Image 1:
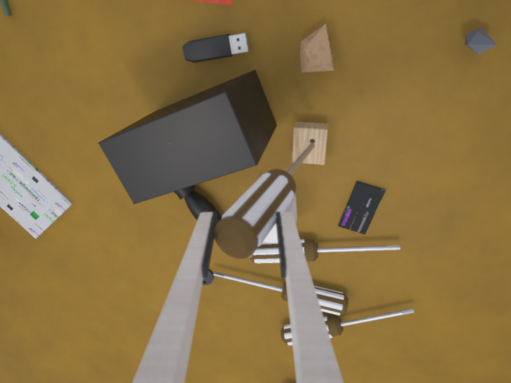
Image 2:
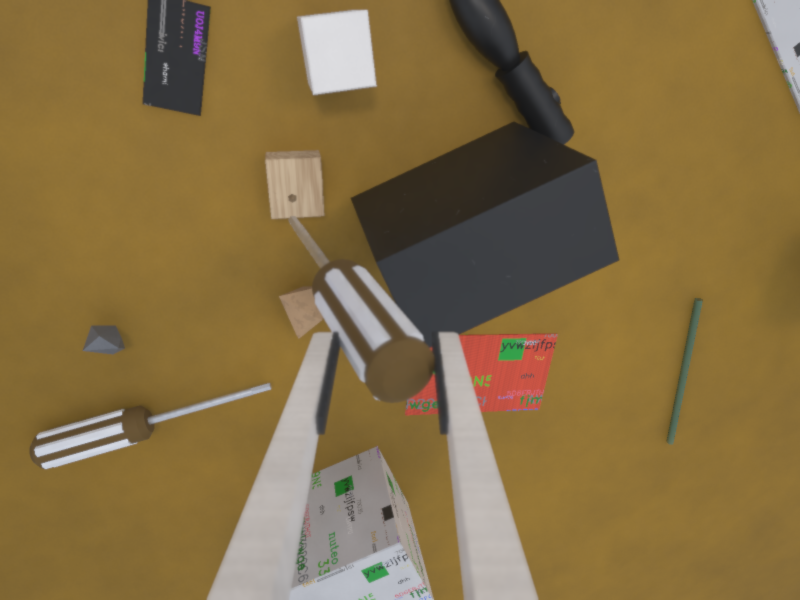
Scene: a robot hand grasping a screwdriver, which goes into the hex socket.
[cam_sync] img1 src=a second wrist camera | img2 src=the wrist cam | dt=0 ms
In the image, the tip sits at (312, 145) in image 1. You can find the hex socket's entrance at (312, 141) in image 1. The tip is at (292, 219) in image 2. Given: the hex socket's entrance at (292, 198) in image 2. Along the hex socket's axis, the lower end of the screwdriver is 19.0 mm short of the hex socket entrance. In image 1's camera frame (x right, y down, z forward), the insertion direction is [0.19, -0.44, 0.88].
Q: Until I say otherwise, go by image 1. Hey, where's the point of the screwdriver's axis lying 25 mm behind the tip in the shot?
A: (301, 157)
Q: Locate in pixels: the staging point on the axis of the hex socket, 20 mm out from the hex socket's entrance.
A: (310, 150)
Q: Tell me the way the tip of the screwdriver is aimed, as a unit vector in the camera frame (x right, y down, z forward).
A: [0.38, -0.41, 0.83]
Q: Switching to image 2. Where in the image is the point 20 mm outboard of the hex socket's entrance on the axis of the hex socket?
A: (293, 212)
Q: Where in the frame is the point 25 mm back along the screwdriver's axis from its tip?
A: (307, 240)
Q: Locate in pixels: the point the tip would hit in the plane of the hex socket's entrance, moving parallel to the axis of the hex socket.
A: (291, 205)
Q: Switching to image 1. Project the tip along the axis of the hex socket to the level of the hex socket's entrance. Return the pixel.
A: (313, 136)
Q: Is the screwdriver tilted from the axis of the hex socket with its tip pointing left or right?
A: Right
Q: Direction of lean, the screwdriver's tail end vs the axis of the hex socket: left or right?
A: Left
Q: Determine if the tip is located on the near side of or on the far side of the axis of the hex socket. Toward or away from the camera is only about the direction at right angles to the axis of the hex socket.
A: Near side
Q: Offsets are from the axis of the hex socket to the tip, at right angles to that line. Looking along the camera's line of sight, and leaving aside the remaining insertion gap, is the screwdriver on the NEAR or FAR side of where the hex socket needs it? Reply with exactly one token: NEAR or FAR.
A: NEAR
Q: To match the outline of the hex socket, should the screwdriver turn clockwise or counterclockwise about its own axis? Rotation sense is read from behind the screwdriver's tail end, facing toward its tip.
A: Clockwise
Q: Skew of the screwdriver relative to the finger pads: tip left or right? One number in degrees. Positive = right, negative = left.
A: +22
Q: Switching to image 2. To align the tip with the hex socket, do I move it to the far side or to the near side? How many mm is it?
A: Near side, 3.5 mm
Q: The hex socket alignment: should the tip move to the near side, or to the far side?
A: Near side
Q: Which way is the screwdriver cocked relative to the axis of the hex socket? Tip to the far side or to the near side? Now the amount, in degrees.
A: 0°
